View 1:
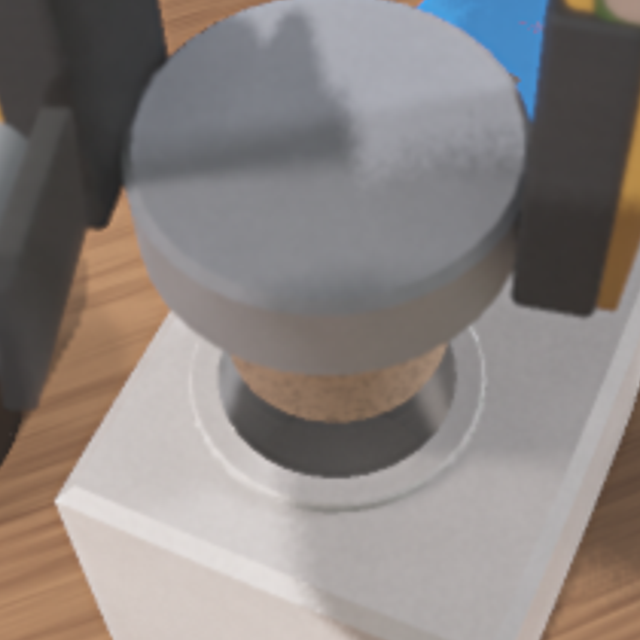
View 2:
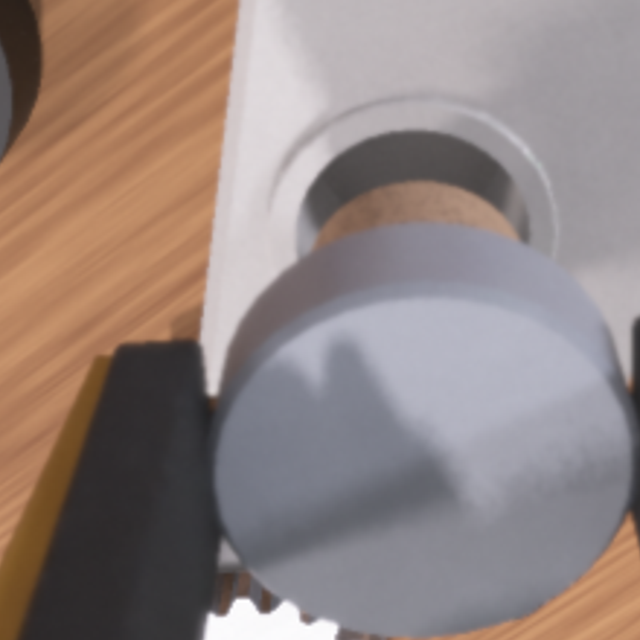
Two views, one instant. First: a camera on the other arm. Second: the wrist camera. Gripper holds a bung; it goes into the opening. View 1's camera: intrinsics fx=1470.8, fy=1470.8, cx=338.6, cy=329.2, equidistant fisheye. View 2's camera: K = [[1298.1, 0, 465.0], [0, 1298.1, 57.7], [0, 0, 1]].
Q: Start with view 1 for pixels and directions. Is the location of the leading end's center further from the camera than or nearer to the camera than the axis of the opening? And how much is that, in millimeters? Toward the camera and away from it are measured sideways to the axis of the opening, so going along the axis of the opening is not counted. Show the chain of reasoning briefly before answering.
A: View 1: leading end at (336, 323), opening at (336, 372)
View 2: leading end at (416, 281), opening at (413, 238)
Let g be the gap along the axis, d the offset away from view 1's camera, and s the offset to the right in view 1
s ≈ 0.2 mm
In view 1 it looks 5.5 mm out along the axis: 0.53 g + 0.85 d = 5.5
In view 2 it looks 4.8 mm out along the axis: 0.46 g - 0.86 d - 0.24 s = 4.8
Solving: g = 10.5 mm, d = 0.0 mm
So: 0.0 mm
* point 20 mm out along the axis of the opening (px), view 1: (332, 272)
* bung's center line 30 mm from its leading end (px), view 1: (328, 155)
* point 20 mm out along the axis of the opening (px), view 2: (416, 326)
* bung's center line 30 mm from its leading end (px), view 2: (424, 454)
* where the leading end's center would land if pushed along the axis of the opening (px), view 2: (414, 238)
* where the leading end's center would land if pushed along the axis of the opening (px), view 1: (338, 373)
